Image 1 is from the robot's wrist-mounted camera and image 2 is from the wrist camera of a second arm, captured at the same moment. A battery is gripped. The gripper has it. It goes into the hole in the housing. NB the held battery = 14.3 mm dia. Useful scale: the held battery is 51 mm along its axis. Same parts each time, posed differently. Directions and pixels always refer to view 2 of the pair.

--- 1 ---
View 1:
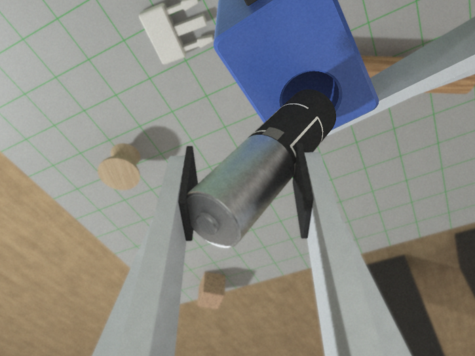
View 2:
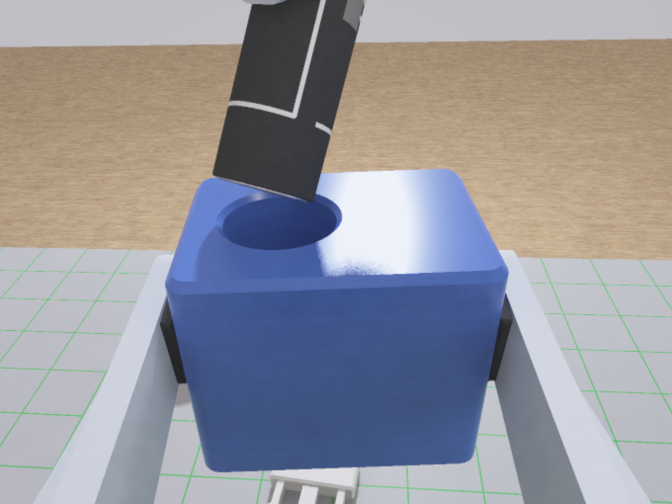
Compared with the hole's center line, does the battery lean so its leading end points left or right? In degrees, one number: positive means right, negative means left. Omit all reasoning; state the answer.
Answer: -19
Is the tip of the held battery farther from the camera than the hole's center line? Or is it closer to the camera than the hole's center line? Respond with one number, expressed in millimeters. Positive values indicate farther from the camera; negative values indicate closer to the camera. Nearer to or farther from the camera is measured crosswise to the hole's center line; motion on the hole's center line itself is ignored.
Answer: 1.2
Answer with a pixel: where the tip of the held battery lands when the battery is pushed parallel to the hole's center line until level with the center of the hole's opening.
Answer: (265,214)
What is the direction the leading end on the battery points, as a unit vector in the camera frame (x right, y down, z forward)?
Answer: [-0.26, 0.96, 0.14]

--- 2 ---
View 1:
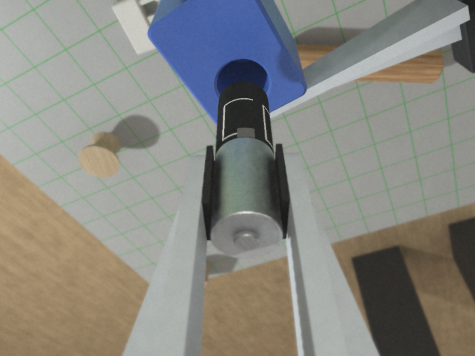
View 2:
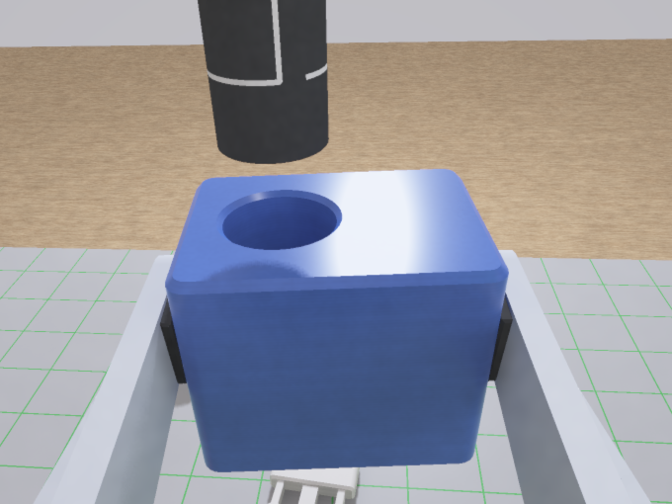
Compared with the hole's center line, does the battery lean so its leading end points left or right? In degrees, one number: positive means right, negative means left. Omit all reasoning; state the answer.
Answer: 0
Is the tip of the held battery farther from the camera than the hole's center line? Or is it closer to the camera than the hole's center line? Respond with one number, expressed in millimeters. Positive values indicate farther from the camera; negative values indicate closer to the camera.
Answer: 0.0
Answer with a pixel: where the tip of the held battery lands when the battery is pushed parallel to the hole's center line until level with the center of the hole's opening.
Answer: (279,217)
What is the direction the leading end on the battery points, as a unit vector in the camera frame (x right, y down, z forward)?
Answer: [0.03, 0.81, 0.59]

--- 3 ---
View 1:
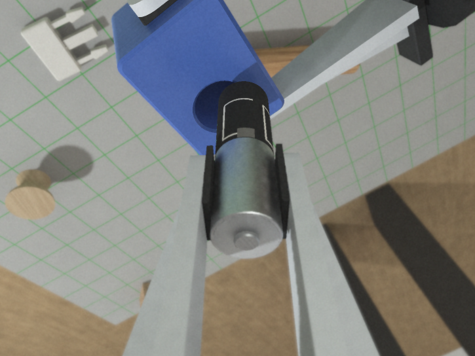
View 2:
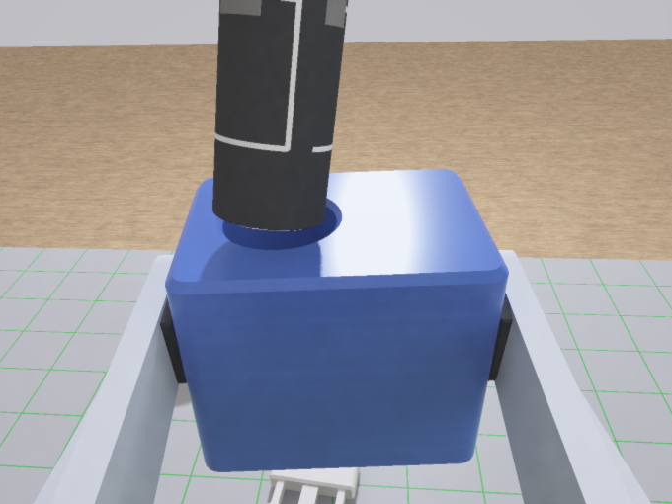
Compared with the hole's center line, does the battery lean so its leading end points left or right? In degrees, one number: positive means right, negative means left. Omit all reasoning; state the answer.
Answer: -9
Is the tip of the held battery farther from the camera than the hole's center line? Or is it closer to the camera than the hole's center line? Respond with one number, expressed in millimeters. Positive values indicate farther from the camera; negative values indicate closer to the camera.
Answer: -5.8
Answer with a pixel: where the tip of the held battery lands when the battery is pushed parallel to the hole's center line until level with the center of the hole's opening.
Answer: (270,238)
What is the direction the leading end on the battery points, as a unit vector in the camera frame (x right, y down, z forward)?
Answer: [-0.10, 0.92, 0.38]

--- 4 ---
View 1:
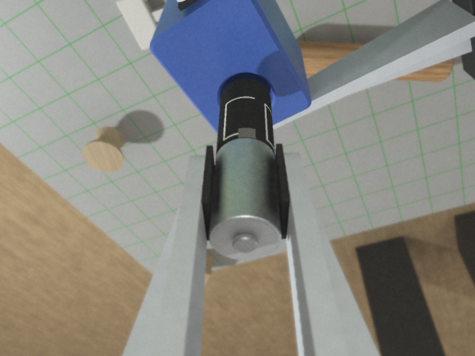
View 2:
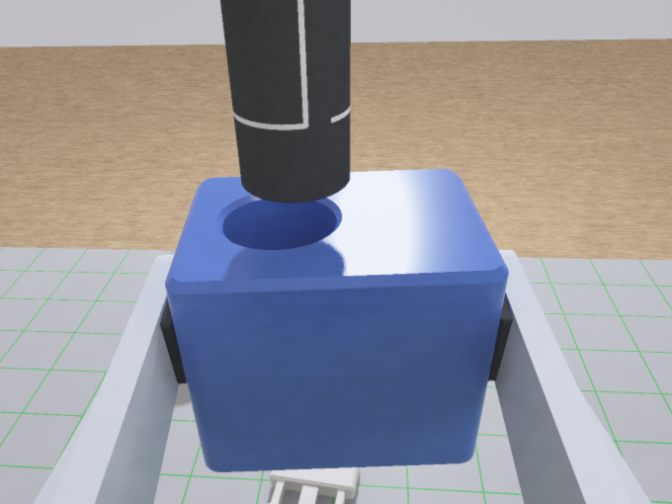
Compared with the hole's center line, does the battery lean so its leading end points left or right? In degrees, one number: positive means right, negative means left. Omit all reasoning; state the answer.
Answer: 0
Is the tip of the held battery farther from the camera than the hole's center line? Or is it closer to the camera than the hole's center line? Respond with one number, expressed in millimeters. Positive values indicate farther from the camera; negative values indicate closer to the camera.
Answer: -1.6
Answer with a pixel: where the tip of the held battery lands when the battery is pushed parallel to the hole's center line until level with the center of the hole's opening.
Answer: (298,221)
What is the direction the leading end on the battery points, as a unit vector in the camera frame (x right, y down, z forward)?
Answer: [0.03, 0.81, 0.59]

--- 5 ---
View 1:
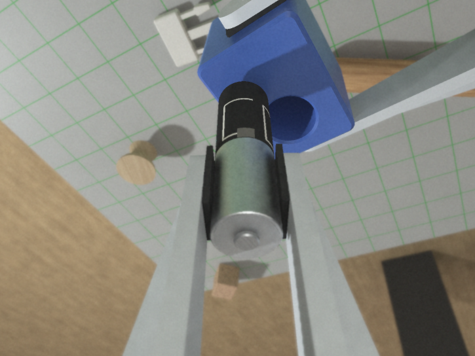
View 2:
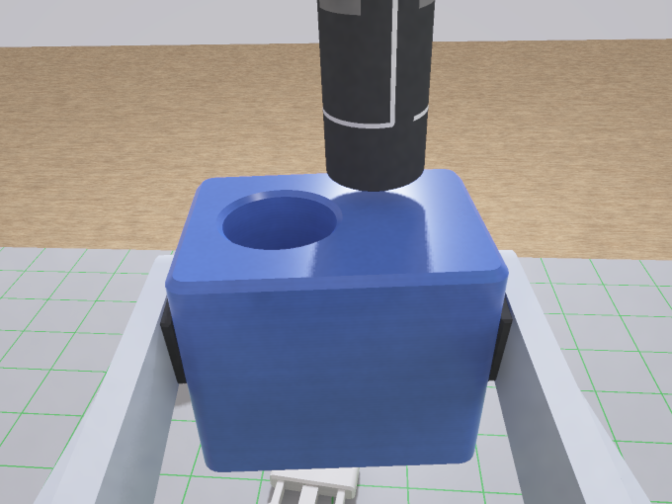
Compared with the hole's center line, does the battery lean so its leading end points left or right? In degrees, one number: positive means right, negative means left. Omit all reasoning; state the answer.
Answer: 2
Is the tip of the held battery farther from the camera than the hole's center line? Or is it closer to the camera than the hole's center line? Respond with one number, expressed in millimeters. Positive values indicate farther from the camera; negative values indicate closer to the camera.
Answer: 7.8
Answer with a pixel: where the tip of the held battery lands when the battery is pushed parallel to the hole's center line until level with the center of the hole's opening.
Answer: (374,190)
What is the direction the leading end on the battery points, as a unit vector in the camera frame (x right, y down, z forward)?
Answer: [0.06, 0.77, 0.64]

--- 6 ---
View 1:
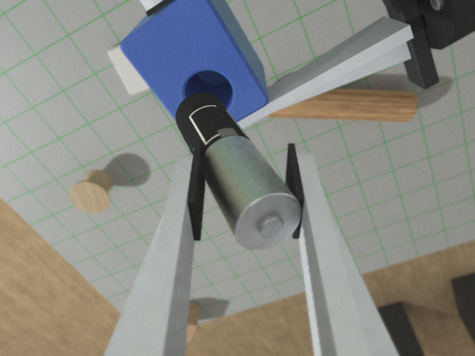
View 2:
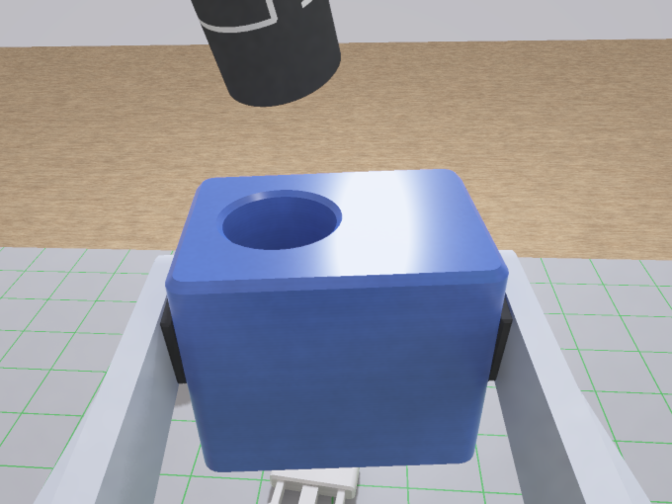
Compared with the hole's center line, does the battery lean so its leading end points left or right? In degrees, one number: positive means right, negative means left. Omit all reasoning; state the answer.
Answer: 13
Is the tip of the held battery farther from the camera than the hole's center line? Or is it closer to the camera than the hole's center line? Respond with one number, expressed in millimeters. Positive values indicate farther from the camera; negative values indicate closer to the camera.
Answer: 0.3
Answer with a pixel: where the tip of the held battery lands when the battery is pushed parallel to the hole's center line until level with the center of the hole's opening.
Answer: (293,215)
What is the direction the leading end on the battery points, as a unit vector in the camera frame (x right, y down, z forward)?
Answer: [0.24, 0.59, 0.77]
